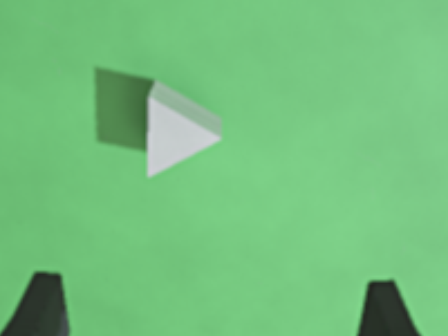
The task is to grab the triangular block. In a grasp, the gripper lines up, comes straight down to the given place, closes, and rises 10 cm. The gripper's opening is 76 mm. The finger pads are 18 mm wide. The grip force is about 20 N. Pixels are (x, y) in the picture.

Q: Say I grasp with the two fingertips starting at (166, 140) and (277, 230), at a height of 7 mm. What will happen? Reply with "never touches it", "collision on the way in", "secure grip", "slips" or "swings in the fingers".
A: collision on the way in
